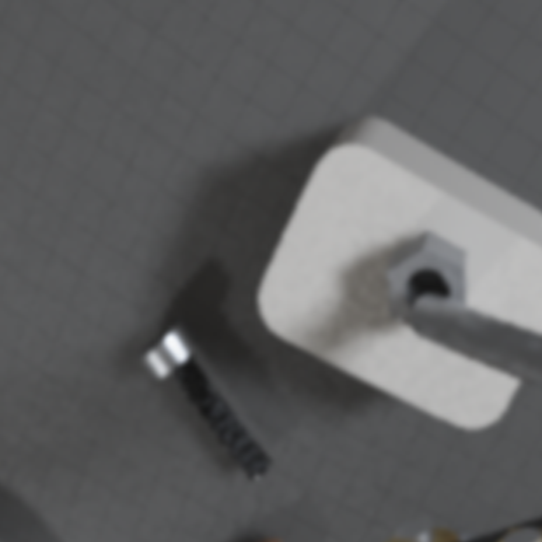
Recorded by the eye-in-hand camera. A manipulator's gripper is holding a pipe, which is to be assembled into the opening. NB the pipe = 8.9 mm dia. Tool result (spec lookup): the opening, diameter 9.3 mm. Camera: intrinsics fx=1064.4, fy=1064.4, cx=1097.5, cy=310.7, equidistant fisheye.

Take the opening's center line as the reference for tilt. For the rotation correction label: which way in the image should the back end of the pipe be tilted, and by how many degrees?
Left, 34°
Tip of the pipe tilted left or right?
Left
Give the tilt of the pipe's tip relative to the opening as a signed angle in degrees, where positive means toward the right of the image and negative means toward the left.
-34°
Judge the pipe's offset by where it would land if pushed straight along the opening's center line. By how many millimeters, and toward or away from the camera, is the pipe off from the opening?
3 mm away from the camera.
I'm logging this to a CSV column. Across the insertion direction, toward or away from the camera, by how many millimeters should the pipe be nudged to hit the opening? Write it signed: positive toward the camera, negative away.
3
